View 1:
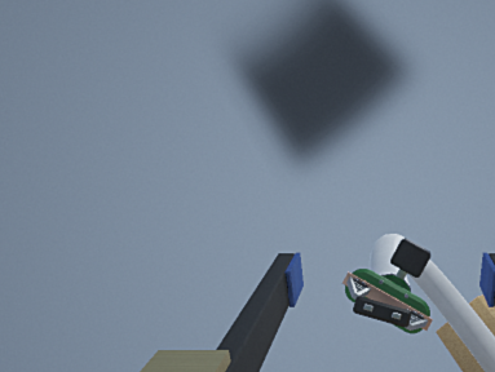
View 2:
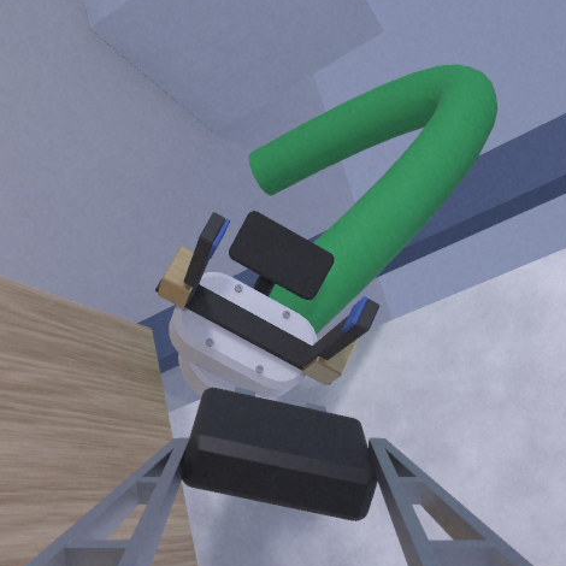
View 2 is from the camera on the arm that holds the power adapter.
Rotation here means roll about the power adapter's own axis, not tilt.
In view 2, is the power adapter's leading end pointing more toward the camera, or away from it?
away
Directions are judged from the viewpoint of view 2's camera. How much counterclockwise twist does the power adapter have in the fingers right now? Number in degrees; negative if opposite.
-13.3
